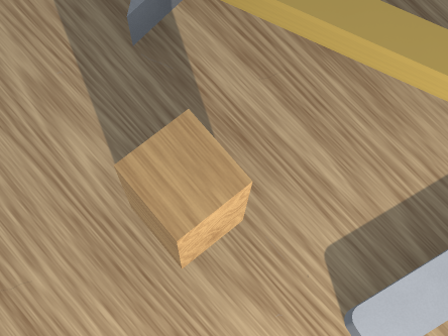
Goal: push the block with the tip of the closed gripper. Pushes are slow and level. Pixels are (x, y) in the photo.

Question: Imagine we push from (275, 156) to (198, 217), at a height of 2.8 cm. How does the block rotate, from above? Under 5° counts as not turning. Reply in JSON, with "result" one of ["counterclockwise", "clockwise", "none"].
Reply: {"result": "clockwise"}
